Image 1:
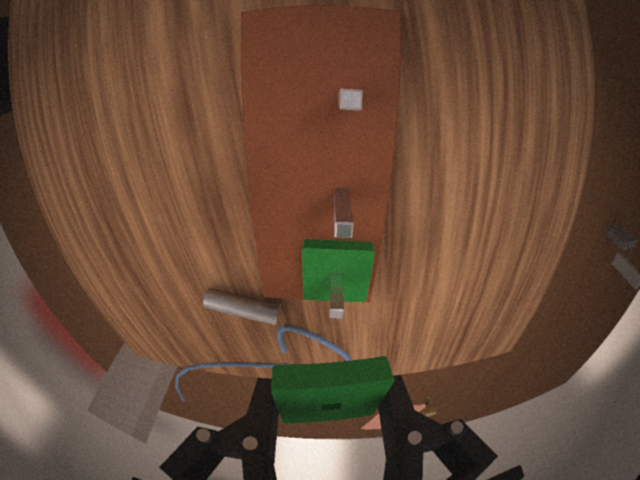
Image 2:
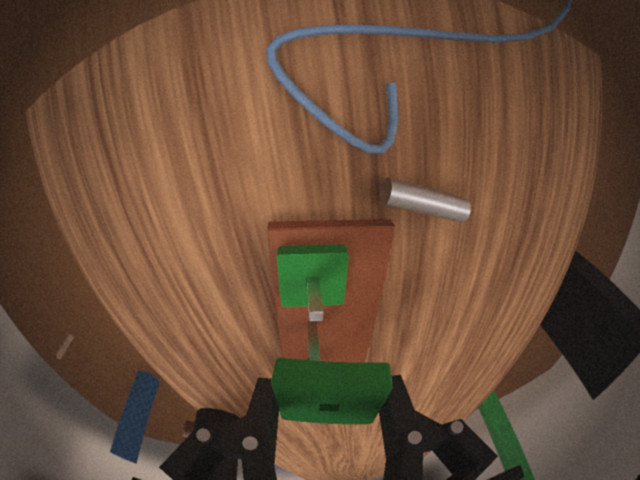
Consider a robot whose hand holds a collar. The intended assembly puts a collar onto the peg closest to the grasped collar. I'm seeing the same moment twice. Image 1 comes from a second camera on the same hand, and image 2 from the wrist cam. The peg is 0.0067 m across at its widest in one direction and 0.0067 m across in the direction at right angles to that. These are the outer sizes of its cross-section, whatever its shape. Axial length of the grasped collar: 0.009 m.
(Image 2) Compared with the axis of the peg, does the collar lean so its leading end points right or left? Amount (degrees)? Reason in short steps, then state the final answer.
Leading end at (330,387)
10 mm back along its center line: (329,410)
If it were straight, that would be at (333,409)
The difference has a component of 4.1 px left
At about 2.79 px/mm, that's 4.1 / 2.79 = 1.5 mm
Its back end leans asin(1.5 / 10) = 9° that way, so its leading end points right
Final answer: right, 9°
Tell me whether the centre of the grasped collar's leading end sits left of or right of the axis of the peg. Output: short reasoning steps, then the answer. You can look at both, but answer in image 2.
Leading end at (330,387), peg at (316,317)
Gap along the axis ≈ 37.9 mm
Pushed straight on, it lands at (321,318)
Its miss has a component of 5.2 px right
Scale that way ≈ 2.07 px/mm
Offset = 5.2 / 2.07 = 2.5 mm
Final answer: right
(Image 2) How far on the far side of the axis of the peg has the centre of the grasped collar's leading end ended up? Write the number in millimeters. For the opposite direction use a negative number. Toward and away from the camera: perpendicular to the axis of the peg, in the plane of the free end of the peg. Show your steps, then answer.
Image 2: leading end at (330,387), peg at (316,317)
Image 1: leading end at (328,385), peg at (336,314)
Let g be the gap along the axis, d the offset away from image 2's camera, and s the offset to the right in image 2
s ≈ 2.5 mm
In image 2 it looks 28.4 mm out along the axis: 0.73 g + 0.68 d - 0.01 s = 28.4
In image 1 it looks 28.1 mm out along the axis: 0.76 g - 0.65 d + 0.02 s = 28.1
Solving: g = 37.9 mm, d = 1.1 mm
Final answer: 1.1
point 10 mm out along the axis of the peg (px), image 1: (336,331)
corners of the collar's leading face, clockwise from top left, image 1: (271,364), (388,354), (368,397), (282,404)
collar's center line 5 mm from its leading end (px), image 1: (330,397)
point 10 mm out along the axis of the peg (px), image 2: (318,333)
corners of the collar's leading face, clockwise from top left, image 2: (275,356), (390,361), (371,406), (284,401)
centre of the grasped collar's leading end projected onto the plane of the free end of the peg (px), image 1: (331,313)
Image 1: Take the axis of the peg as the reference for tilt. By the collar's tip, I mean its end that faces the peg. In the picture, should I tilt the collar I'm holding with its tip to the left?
No
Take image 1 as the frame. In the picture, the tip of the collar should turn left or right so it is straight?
right
